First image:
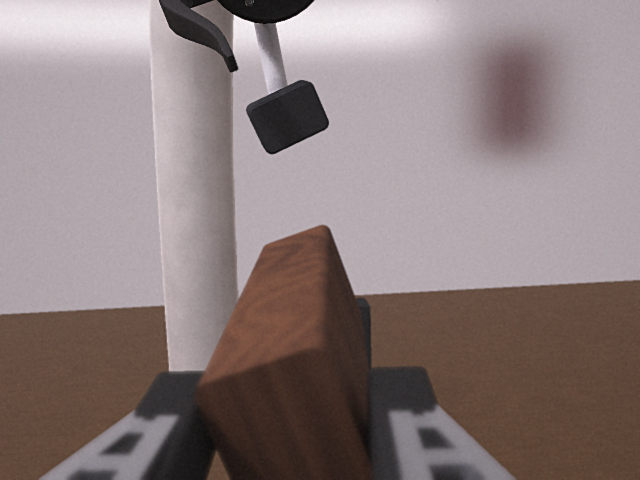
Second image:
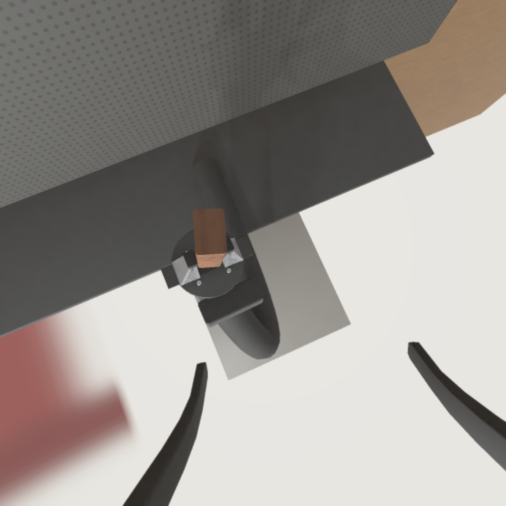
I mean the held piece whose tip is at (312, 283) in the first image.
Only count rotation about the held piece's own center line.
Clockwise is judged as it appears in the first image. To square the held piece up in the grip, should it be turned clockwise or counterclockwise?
clockwise
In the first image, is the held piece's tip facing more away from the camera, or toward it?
away
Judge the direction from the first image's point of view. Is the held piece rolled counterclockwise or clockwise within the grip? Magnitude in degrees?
counterclockwise, 18°
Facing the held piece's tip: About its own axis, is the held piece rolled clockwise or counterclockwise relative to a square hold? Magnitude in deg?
clockwise, 18°
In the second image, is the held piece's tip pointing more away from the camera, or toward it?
toward
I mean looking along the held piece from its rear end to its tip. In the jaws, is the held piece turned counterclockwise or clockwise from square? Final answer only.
counterclockwise
